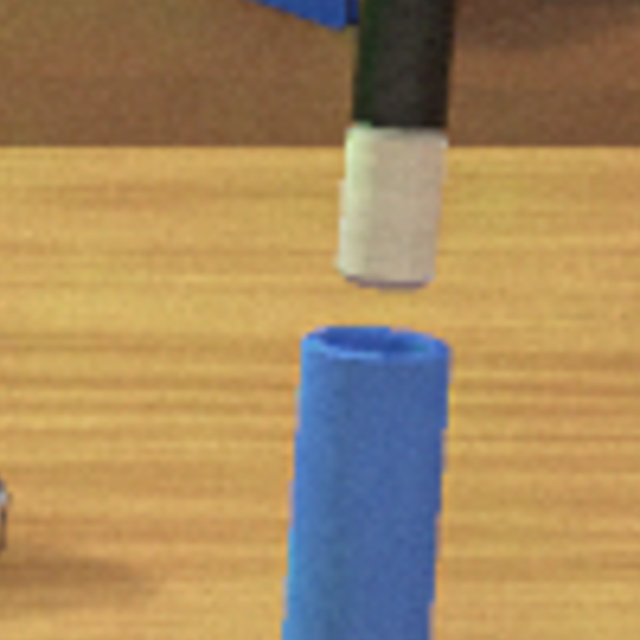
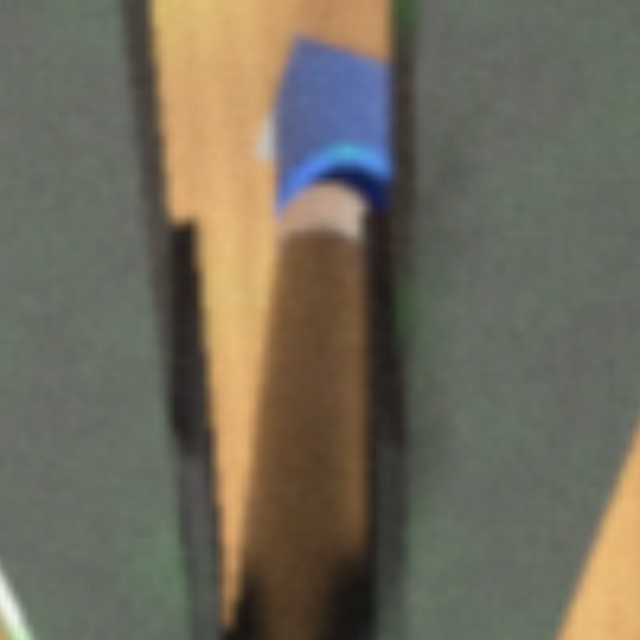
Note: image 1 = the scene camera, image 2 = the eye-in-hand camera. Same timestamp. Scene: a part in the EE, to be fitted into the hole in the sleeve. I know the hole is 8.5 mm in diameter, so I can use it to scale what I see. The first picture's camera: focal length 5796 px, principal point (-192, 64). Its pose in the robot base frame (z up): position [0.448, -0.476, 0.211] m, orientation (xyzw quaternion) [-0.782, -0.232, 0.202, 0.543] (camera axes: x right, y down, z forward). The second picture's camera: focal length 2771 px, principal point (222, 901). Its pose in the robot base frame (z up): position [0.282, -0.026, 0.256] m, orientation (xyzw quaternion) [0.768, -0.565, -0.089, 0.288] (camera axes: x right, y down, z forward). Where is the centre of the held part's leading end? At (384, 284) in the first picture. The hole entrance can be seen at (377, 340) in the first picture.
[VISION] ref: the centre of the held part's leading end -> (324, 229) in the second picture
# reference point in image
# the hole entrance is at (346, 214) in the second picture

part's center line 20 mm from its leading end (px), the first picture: (405, 38)
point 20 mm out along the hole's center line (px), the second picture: (355, 285)
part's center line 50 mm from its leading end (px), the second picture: (310, 432)
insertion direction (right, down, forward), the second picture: [0.00, -0.50, 0.87]
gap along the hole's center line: 4 mm
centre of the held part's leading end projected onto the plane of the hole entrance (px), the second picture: (323, 214)
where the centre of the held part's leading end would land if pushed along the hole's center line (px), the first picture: (380, 336)
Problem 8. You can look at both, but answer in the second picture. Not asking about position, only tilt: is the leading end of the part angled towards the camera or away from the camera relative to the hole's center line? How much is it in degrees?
away, 1°
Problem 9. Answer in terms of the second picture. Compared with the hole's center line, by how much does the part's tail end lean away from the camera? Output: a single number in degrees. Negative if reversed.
-1
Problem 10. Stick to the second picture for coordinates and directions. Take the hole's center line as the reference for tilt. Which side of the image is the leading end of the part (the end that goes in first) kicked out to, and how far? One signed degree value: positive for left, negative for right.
-3°
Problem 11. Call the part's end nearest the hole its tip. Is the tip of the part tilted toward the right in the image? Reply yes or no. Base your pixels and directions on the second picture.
yes
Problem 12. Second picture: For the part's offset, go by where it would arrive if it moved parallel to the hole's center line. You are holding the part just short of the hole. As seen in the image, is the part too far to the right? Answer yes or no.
No
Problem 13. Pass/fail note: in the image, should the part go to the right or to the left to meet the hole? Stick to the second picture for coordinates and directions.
To the right
